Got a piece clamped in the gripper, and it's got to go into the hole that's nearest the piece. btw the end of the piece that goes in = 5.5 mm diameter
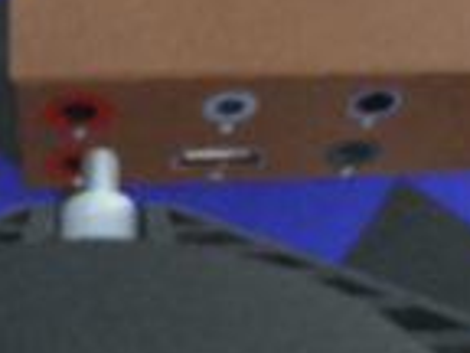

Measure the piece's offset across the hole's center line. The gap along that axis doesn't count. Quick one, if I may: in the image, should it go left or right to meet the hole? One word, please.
left

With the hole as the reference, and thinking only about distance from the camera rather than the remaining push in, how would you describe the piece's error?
Further from the camera than the target

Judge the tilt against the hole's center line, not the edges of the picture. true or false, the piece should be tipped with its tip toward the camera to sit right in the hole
true

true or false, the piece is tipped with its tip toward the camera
false

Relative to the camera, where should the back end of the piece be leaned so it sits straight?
Away from the camera
